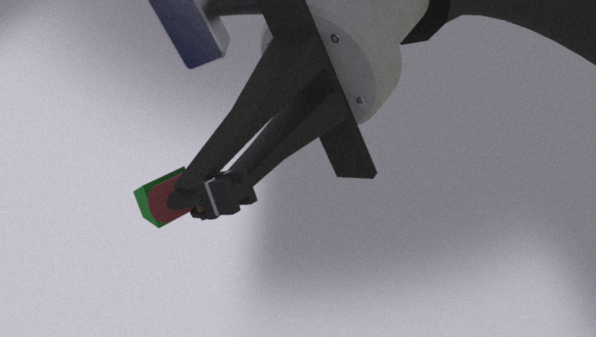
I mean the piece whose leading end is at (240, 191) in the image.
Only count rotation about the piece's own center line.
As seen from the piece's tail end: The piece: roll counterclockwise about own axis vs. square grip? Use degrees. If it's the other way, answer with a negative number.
18
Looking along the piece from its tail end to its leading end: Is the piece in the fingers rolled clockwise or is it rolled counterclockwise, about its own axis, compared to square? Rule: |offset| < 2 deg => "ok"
counterclockwise
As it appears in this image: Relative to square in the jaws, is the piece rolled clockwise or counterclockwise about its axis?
clockwise
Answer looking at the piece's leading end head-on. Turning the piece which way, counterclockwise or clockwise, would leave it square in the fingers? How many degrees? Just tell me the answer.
counterclockwise, 18 deg
